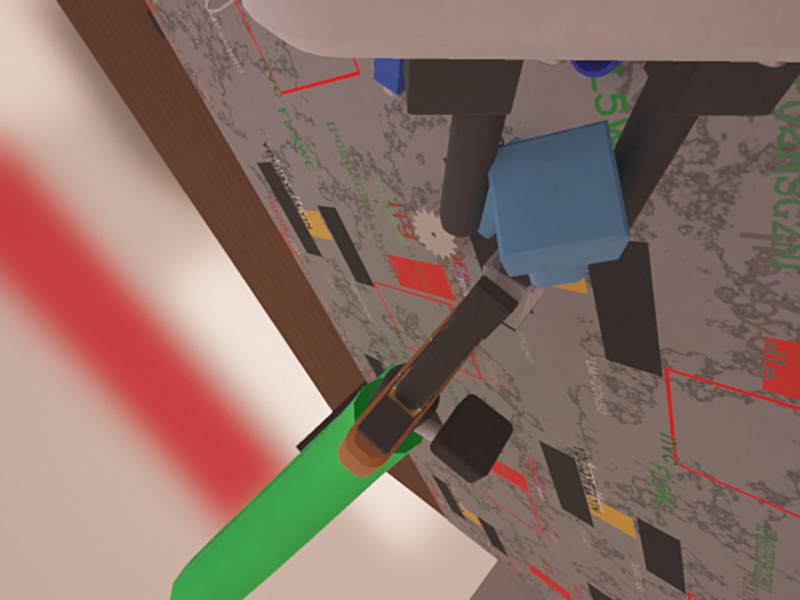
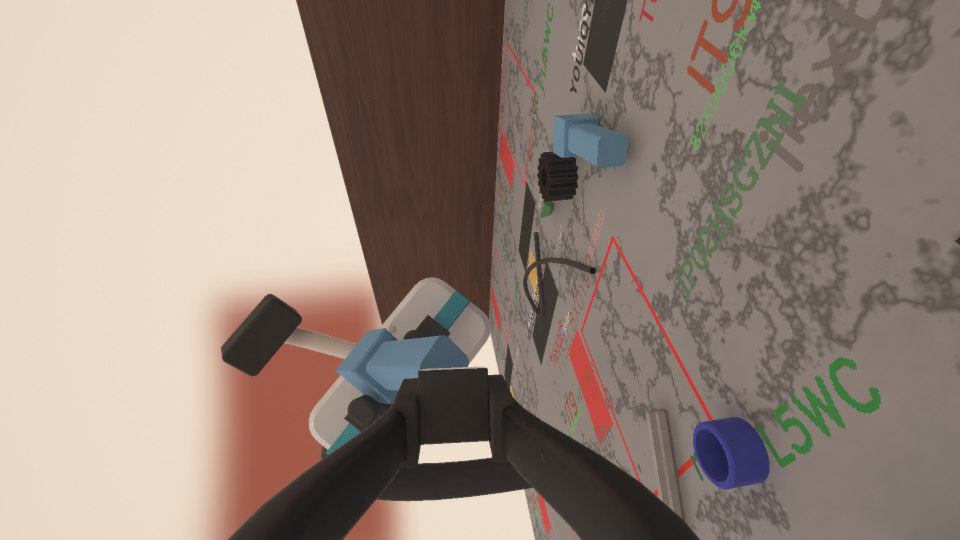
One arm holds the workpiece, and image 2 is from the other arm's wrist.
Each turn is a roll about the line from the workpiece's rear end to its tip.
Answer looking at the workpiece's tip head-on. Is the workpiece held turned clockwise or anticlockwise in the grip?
clockwise

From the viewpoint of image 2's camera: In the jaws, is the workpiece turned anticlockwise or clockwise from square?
clockwise

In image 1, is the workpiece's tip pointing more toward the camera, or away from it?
away

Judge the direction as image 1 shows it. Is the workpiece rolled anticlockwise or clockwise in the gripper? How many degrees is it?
5 degrees anticlockwise
